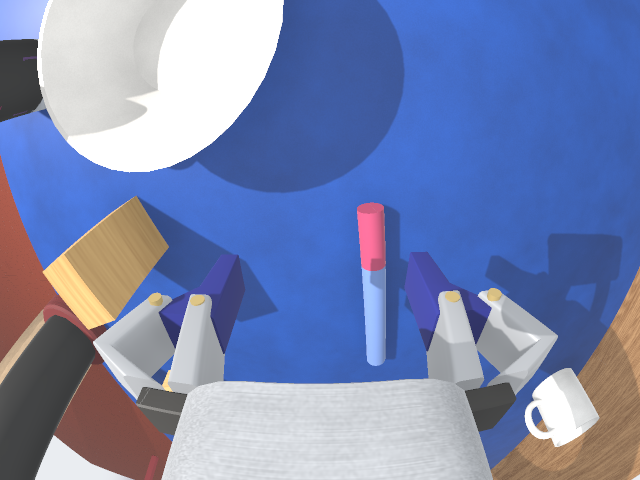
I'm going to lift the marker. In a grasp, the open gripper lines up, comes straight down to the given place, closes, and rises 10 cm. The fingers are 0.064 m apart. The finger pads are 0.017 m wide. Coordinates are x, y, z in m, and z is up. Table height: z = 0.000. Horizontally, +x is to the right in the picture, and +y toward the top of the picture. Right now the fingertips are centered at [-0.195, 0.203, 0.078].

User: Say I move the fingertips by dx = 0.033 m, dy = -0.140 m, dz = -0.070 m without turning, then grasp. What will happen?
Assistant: It's held firmly, and lifts cleanly.
